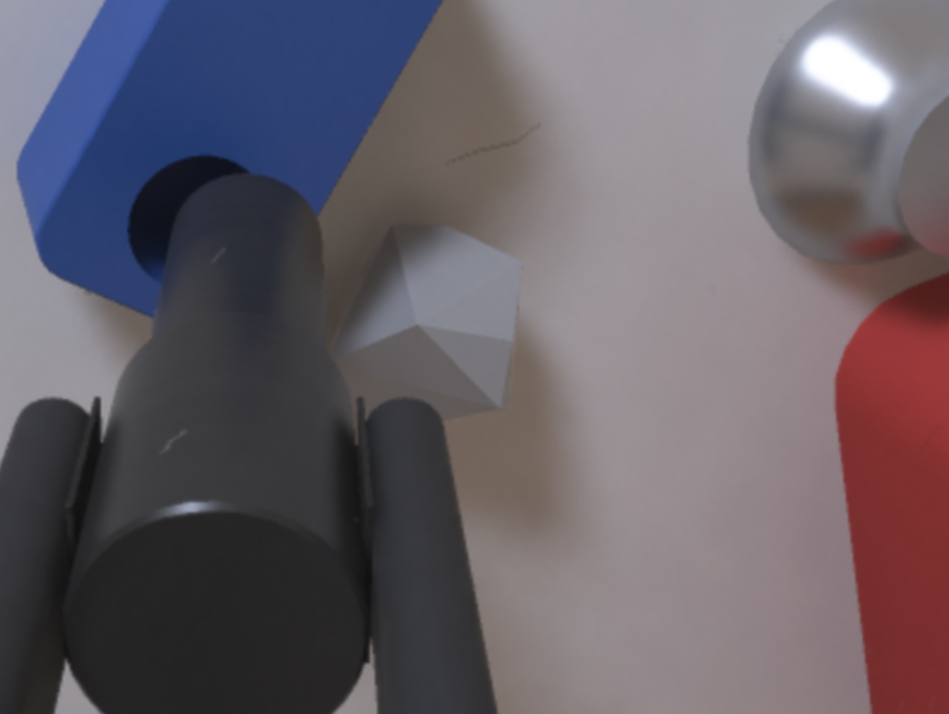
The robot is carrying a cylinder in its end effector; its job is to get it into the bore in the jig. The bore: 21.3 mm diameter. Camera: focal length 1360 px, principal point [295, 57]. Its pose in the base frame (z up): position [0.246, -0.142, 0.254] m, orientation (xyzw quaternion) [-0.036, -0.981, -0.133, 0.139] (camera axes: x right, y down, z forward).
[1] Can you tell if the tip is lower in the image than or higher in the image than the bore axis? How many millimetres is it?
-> higher, 1.9 mm

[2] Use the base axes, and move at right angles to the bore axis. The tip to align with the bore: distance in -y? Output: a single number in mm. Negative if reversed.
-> -1.7

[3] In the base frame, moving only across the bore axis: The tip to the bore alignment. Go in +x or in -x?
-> +x

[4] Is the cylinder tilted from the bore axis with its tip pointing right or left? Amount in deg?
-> right, 16.4°

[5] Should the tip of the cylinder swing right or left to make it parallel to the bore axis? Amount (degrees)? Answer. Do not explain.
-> left, 16.4°

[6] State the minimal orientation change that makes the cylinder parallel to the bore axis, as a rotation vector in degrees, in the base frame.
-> [2, -16, 0]

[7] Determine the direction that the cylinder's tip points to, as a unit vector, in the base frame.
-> [-0.28, -0.03, -0.96]
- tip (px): [246, 244]
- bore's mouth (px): [199, 223]
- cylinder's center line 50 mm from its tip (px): [230, 450]
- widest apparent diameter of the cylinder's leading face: 151 px
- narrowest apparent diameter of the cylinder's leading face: 138 px
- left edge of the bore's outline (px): [127, 231]
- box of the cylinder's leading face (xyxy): [171, 173, 322, 311]
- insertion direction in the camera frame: [-0.28, -0.25, 0.93]
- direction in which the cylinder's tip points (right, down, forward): [0.00, -0.30, 0.96]

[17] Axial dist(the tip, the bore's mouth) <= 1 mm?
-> no
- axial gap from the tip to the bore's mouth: 13.6 mm
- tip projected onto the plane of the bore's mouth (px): [224, 209]
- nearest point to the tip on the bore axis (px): [220, 259]
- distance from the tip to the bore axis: 4.2 mm
